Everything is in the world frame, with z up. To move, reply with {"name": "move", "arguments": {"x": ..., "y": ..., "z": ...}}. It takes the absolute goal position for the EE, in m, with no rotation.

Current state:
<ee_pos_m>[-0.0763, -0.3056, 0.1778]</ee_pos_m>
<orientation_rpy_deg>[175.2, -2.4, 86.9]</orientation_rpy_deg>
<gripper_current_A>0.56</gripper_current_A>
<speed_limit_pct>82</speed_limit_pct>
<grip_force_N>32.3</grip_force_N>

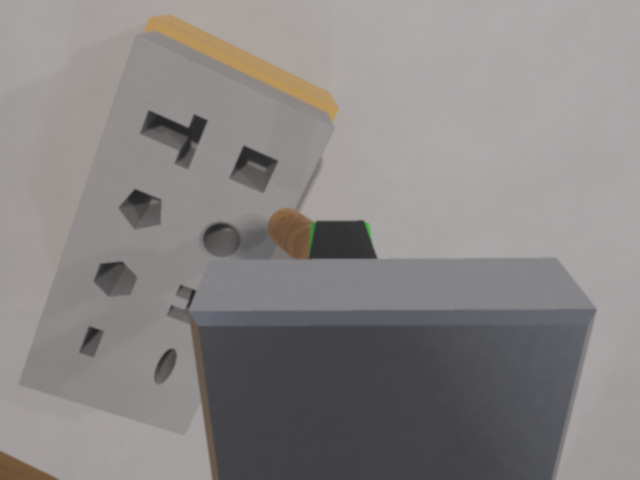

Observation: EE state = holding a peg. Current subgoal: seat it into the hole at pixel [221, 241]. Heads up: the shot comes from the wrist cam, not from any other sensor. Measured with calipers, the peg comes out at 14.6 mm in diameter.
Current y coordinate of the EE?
-0.3056 m
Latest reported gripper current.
0.56 A
